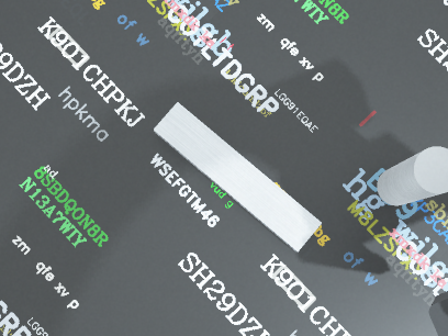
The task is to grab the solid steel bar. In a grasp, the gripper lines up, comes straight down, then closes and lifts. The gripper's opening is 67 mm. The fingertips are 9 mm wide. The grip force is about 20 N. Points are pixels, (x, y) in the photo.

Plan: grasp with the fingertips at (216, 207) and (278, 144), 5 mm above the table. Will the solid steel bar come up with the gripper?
Yes.
